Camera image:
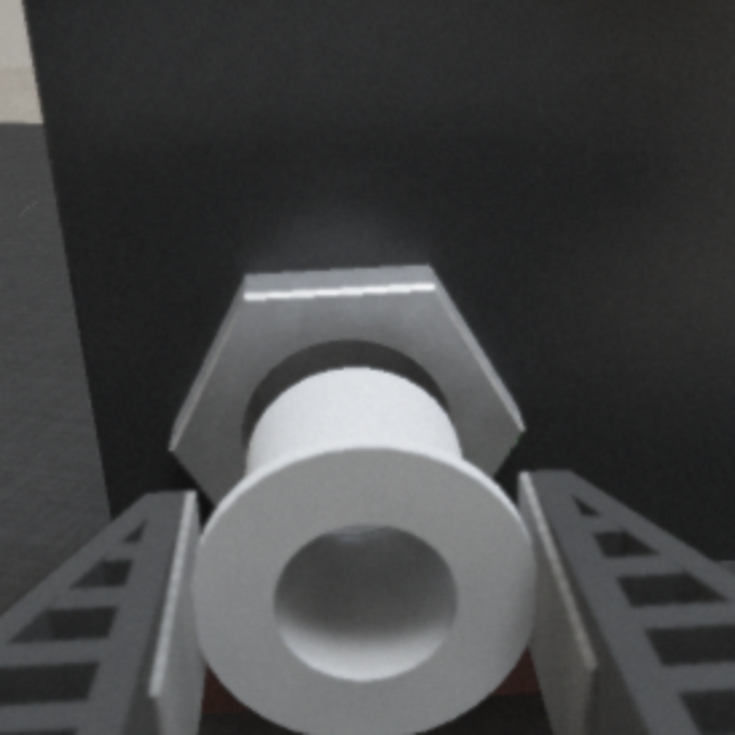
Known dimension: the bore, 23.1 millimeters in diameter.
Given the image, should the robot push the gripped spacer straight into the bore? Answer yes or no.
Yes. It's lined up and straight, so push it straight in.

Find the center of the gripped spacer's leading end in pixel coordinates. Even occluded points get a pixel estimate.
[354, 469]

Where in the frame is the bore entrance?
[347, 441]

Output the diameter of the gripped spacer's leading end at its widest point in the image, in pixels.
213 px

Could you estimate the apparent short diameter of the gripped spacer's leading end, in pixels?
190 px

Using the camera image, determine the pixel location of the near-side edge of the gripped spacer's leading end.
[345, 369]

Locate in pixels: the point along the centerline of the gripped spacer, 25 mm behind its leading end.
[365, 600]

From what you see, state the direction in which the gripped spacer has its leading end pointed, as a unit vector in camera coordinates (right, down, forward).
[-0.05, -0.53, 0.85]

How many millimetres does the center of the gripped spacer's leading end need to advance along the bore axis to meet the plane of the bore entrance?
7 mm

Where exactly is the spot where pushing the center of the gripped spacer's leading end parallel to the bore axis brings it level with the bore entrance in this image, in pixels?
[351, 439]

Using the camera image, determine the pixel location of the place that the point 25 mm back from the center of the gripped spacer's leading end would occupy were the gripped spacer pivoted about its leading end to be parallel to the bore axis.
[365, 599]

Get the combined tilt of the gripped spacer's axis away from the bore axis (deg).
0.2°
